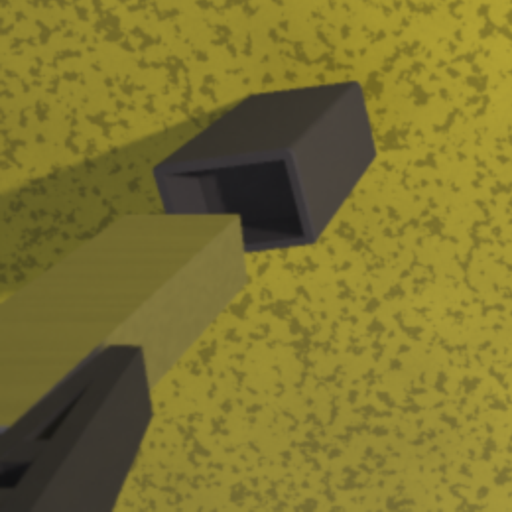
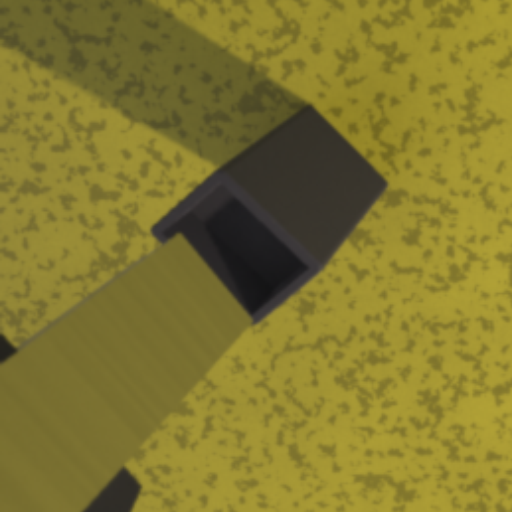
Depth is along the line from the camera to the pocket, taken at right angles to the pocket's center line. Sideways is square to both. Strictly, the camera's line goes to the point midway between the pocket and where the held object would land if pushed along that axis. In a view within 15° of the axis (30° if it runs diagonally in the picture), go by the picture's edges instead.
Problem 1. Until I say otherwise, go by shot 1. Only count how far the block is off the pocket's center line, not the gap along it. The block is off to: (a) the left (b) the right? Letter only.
a
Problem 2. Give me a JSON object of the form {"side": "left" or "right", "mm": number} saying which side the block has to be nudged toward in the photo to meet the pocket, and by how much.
{"side": "right", "mm": 0.6}
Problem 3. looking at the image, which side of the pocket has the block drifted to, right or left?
left
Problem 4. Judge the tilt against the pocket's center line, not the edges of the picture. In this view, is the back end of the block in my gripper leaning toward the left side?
Yes
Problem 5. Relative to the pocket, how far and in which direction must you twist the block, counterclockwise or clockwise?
Twist it 7° counterclockwise.
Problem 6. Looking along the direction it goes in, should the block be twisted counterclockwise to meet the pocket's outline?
Yes.
